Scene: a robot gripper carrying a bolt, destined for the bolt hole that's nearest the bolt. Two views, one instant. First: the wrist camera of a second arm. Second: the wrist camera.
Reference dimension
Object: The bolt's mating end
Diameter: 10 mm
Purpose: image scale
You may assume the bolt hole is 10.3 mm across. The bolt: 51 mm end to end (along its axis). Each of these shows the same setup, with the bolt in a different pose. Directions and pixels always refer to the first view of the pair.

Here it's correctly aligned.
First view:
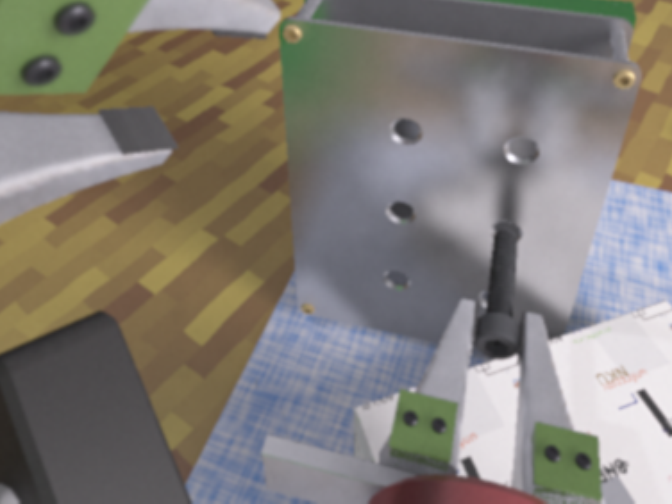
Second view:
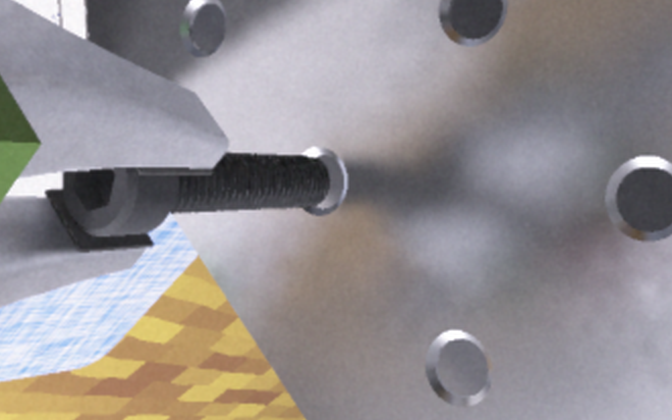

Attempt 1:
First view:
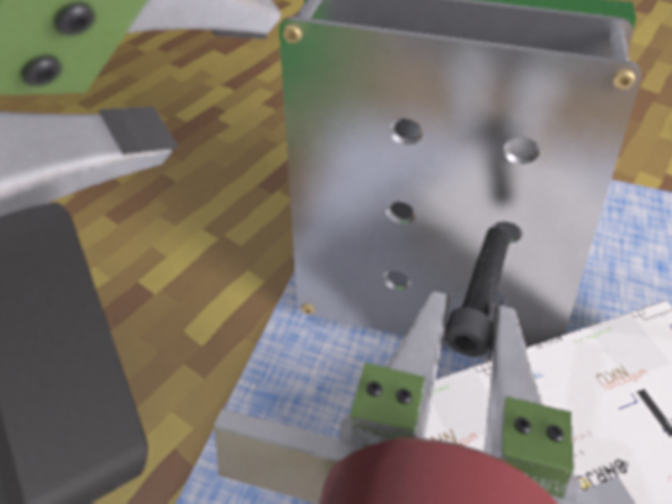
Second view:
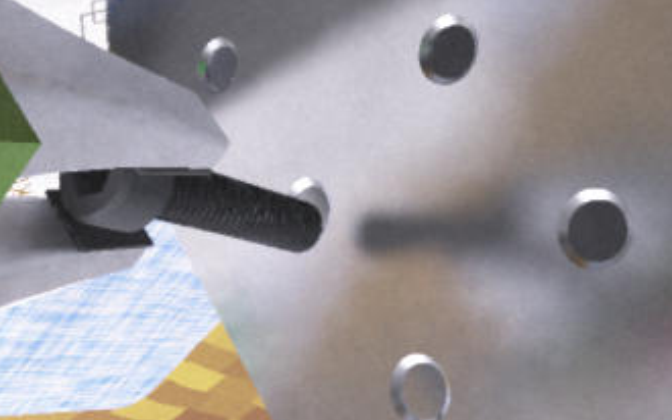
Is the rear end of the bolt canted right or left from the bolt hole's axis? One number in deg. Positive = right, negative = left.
-8

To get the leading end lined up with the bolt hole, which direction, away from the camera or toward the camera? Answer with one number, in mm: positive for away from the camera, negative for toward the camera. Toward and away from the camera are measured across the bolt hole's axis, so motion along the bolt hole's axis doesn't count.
8.7

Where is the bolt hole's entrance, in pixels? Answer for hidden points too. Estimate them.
(506, 232)

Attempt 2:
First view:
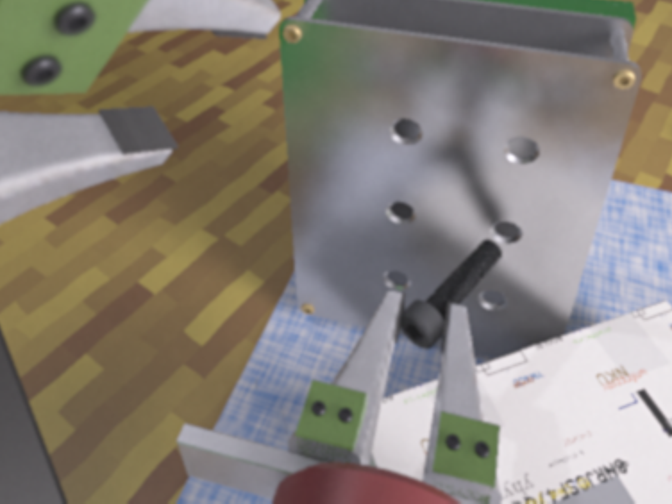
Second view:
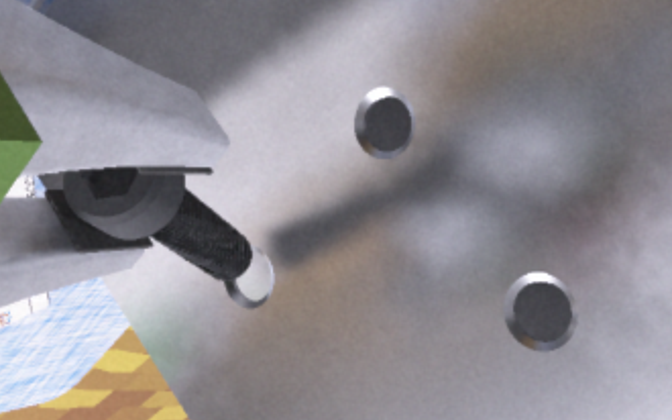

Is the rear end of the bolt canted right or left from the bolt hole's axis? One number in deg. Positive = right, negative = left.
-28

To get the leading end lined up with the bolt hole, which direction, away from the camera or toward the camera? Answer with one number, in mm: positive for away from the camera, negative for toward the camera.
-2.0

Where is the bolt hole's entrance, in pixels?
(506, 232)

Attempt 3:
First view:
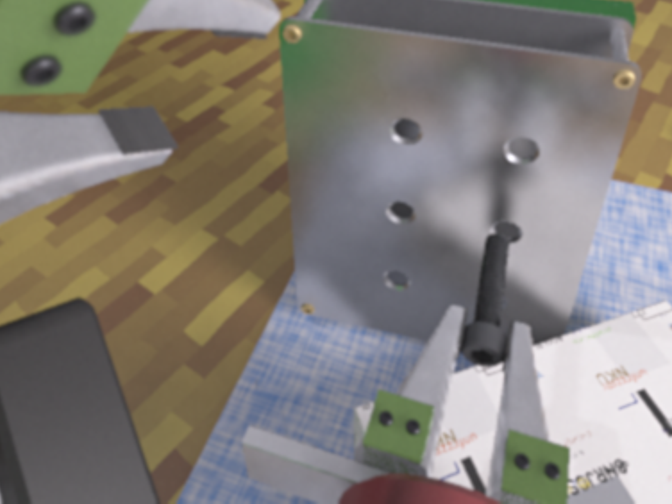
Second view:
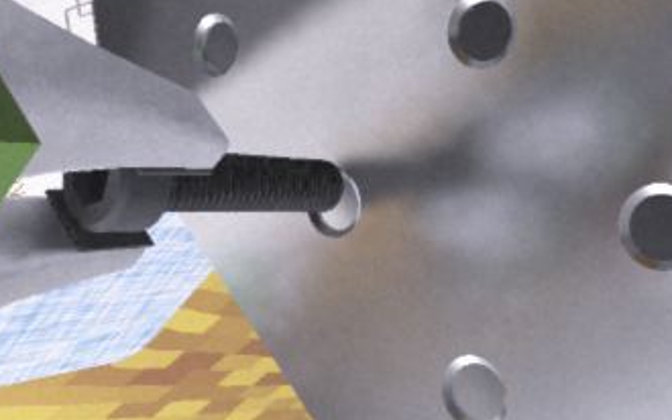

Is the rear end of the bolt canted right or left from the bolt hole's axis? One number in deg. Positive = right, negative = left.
-2

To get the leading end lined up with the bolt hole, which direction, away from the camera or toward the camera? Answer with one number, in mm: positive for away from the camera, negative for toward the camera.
-1.7

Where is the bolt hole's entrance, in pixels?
(506, 232)
